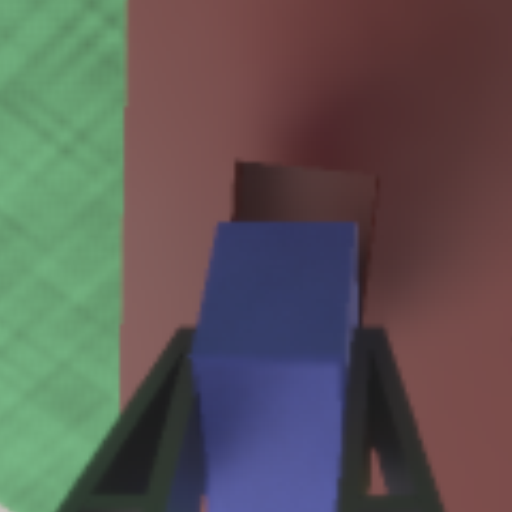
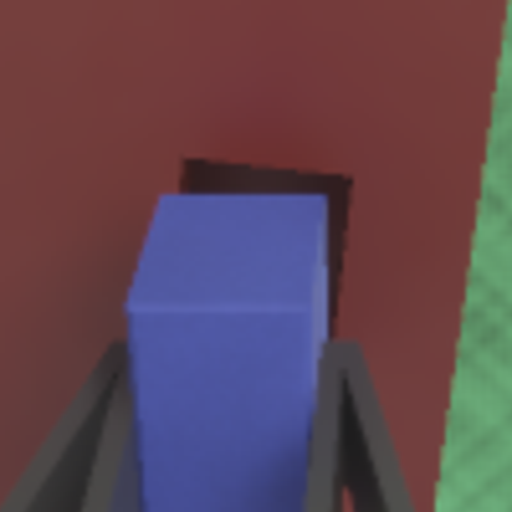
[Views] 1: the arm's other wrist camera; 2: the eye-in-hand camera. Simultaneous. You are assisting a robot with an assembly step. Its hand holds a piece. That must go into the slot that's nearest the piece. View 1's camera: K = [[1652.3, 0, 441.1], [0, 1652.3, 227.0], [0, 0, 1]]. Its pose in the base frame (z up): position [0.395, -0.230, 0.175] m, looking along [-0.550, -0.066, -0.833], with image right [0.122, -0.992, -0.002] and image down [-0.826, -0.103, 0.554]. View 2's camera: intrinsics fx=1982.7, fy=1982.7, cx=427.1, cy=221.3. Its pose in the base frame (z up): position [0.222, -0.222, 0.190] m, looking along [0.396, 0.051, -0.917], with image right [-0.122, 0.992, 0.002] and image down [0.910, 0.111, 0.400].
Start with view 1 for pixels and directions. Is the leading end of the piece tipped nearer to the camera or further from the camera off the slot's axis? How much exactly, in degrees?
Nearer, 0.4 deg
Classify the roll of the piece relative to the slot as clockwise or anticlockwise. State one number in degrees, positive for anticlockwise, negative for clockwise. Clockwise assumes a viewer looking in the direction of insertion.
7.0
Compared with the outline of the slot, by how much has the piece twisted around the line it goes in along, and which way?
Anticlockwise, 7.0°.
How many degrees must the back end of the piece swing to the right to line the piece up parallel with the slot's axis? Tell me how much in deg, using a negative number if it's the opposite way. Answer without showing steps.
-0.2
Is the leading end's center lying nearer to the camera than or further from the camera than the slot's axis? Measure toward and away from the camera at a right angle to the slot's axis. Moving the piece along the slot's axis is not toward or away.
Further
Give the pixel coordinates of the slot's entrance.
[298, 271]
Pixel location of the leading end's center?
[293, 317]
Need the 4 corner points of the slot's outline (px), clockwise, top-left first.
[234, 160], [380, 175], [356, 373], [222, 360]
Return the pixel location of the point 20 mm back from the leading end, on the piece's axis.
[276, 454]
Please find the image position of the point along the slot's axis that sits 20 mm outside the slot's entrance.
[282, 397]
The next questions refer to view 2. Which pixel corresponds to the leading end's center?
[249, 324]
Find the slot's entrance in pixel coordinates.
[254, 300]
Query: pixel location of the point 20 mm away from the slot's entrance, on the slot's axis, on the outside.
[234, 415]
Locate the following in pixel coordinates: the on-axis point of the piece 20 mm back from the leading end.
[226, 445]
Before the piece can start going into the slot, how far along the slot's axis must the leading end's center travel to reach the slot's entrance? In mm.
6.5 mm
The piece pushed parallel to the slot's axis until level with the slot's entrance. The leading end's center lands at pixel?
[255, 290]
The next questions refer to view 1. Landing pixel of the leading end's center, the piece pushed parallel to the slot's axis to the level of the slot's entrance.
[298, 279]
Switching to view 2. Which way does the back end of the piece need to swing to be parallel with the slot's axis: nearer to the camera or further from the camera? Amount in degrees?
Further, 0.4 deg
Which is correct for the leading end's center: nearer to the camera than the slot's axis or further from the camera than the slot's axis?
Nearer
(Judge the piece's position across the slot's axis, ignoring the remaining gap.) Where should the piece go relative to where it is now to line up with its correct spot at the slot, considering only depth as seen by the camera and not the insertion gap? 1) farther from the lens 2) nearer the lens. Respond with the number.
1
